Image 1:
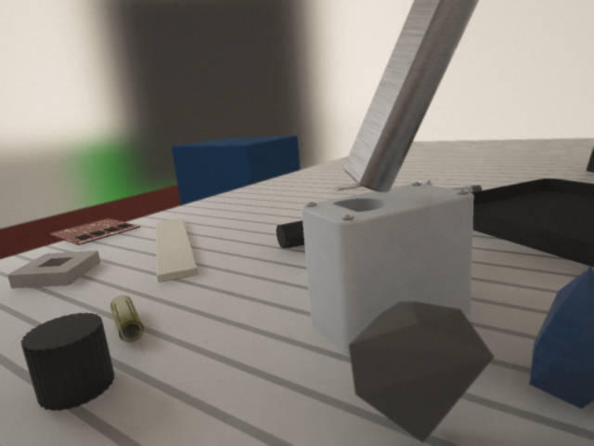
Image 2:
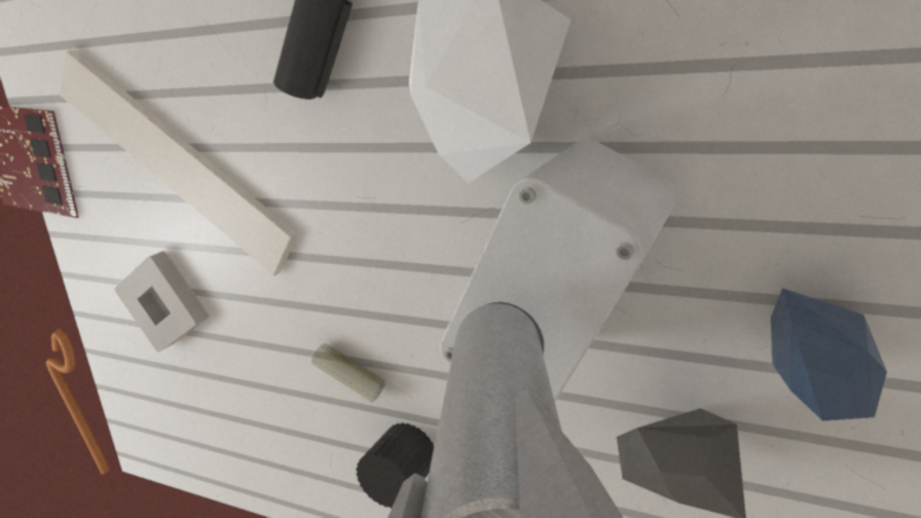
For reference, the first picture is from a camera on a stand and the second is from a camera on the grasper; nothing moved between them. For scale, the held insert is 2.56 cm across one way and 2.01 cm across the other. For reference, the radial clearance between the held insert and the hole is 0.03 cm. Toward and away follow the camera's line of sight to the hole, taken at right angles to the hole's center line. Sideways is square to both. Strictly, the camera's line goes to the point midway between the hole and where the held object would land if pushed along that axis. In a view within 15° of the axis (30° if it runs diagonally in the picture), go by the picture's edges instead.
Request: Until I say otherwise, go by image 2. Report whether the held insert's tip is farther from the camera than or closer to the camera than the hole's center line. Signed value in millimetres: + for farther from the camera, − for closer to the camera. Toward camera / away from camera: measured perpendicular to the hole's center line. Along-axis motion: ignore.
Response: -4.0
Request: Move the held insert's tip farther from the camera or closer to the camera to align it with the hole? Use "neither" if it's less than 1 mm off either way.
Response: farther
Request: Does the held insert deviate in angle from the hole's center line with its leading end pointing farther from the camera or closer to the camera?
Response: farther
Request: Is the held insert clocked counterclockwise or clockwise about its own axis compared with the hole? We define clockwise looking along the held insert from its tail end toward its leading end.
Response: clockwise
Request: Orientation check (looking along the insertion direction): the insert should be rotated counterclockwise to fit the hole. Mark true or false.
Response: True
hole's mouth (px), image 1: [357, 204]
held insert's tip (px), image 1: [363, 181]
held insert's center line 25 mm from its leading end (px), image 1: [386, 130]
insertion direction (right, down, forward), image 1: [0.08, 0.96, 0.27]
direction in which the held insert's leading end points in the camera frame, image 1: [-0.35, 0.88, 0.33]
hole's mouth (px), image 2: [505, 339]
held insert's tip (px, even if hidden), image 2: [497, 343]
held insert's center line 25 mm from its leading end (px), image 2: [497, 370]
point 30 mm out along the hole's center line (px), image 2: [466, 386]
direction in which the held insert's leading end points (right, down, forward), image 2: [0.05, -0.16, 0.99]
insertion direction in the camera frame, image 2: [0.43, -0.34, 0.84]
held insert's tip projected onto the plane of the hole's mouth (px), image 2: [509, 328]
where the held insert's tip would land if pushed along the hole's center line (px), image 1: [364, 203]
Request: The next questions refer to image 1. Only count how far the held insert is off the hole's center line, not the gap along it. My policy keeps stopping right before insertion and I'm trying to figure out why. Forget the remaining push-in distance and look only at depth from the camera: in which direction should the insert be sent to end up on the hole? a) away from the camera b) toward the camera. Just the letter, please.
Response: b
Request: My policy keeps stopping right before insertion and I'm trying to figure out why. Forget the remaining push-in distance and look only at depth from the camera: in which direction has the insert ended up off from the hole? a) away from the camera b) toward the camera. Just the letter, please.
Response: a
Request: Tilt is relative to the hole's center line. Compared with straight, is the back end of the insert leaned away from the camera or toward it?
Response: Toward the camera
